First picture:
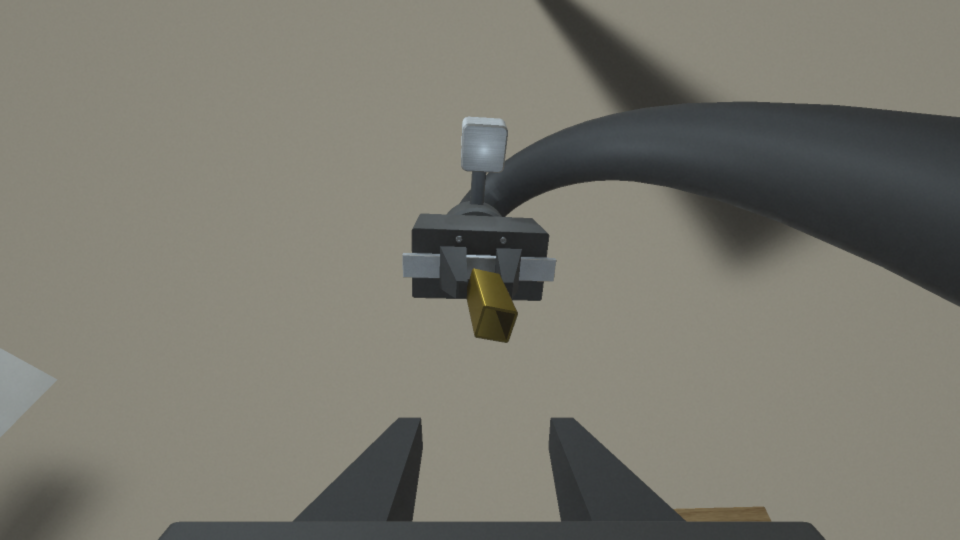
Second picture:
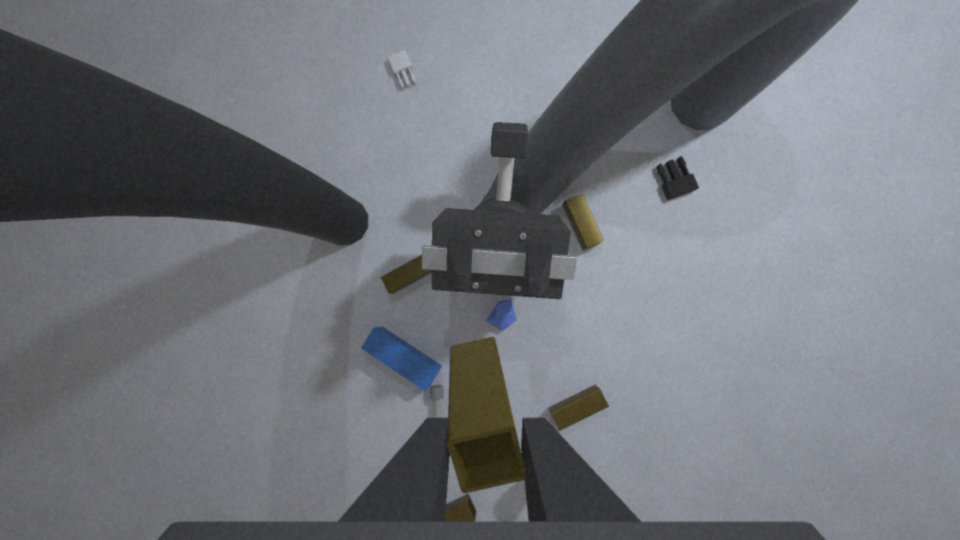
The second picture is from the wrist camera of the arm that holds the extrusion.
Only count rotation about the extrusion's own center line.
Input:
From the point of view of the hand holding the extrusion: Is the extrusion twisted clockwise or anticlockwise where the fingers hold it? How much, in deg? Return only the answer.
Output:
anticlockwise, 12°

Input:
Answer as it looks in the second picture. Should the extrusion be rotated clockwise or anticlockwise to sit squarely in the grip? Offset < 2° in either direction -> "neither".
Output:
clockwise

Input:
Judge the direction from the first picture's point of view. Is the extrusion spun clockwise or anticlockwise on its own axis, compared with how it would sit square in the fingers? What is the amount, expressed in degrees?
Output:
clockwise, 12°

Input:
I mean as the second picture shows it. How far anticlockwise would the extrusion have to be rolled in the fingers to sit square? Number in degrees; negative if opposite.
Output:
-12
